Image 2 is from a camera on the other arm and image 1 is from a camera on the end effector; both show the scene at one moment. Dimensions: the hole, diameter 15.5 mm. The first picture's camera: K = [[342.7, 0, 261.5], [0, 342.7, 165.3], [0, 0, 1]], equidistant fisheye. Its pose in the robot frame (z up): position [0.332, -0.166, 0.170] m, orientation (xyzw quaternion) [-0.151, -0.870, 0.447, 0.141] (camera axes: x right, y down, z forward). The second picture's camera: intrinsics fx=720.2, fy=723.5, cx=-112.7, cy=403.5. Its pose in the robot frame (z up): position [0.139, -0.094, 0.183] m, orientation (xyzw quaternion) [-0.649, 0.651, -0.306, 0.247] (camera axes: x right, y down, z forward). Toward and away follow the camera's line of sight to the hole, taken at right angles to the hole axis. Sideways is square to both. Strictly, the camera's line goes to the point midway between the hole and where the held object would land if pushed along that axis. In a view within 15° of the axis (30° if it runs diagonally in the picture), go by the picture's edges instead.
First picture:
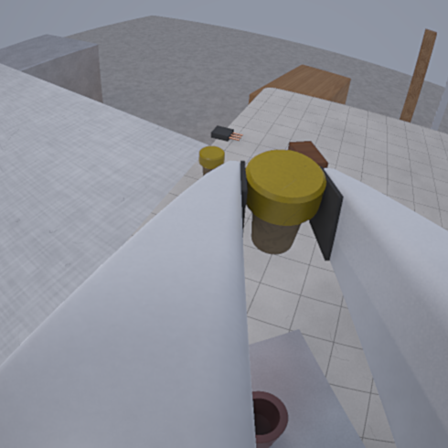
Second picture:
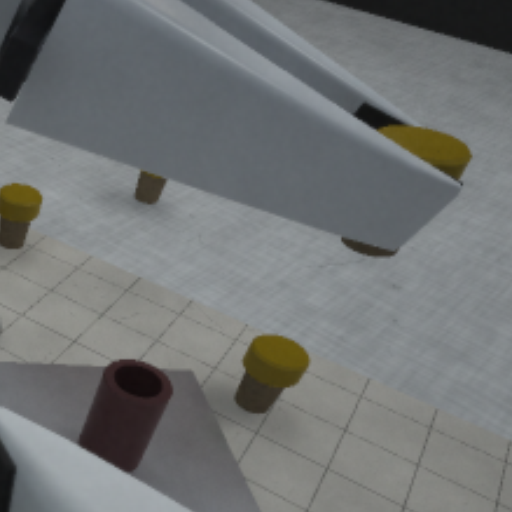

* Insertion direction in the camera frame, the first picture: [-0.11, 0.82, 0.56]
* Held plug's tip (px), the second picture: (369, 243)
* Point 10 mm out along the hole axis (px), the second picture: (148, 356)
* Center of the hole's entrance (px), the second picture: (138, 380)
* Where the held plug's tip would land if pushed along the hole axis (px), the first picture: (253, 330)
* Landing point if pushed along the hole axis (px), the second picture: (265, 412)
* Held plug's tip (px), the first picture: (272, 237)
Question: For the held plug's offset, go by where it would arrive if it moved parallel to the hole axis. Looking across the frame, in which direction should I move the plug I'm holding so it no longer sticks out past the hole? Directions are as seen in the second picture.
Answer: To the left.
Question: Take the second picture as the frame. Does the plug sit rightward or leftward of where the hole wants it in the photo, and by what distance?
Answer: Rightward, 37.3 mm
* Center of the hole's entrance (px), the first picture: (259, 416)
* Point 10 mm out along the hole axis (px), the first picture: (262, 410)
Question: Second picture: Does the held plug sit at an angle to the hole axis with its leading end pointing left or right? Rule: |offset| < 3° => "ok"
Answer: Right
